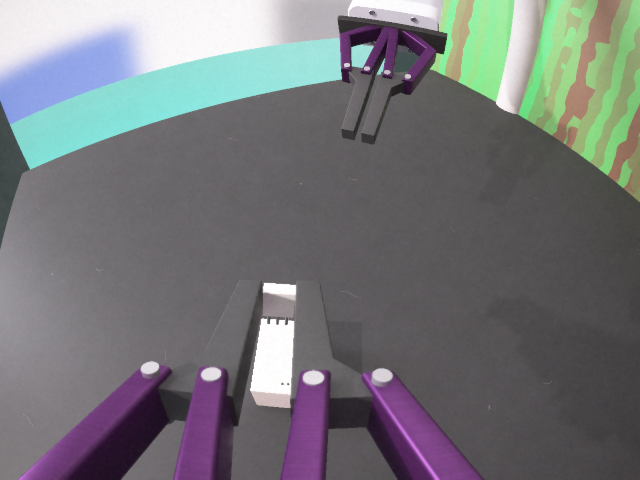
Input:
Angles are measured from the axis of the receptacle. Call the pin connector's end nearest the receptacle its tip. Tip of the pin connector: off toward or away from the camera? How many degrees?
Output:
Toward, 3°
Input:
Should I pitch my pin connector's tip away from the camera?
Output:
Yes.
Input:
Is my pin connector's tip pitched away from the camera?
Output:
No.
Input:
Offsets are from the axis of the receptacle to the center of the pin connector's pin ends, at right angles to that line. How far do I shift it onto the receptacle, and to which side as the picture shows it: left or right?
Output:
1.4 mm to the right
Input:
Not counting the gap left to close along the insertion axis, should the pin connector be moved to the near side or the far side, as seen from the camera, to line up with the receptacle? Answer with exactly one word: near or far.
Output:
far
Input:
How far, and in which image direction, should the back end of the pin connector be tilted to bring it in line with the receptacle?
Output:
6° to the left
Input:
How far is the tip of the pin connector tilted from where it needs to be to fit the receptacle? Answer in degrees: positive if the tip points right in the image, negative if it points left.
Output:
-6°
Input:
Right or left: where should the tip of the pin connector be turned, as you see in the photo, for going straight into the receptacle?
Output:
right
